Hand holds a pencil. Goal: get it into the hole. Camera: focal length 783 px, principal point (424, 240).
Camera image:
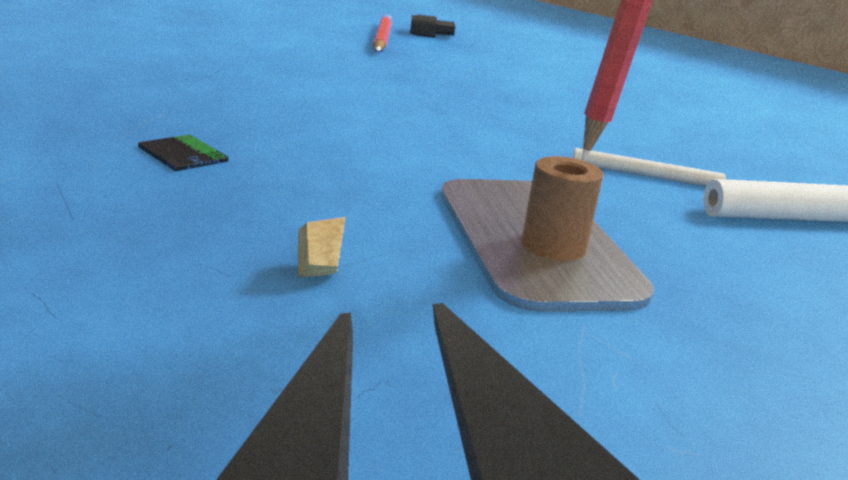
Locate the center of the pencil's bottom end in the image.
(583, 159)
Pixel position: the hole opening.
(569, 167)
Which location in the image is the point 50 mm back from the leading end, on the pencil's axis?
(633, 9)
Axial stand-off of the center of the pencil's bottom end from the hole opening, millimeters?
3.8 mm
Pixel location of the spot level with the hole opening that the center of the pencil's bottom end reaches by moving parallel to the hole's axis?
(581, 170)
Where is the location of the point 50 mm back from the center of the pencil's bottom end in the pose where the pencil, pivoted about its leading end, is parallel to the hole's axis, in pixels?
(615, 7)
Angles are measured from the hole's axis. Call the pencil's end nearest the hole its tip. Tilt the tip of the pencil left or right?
Right
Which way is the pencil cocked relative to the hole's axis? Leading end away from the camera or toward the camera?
toward
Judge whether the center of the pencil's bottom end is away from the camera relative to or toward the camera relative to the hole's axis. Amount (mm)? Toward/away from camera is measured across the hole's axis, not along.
toward, 0.7 mm
